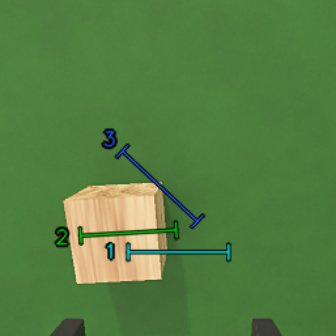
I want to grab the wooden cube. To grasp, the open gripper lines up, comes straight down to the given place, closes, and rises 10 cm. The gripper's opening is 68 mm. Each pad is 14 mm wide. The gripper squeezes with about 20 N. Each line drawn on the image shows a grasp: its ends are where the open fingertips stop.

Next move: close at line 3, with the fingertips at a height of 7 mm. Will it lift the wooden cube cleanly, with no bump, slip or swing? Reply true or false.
false
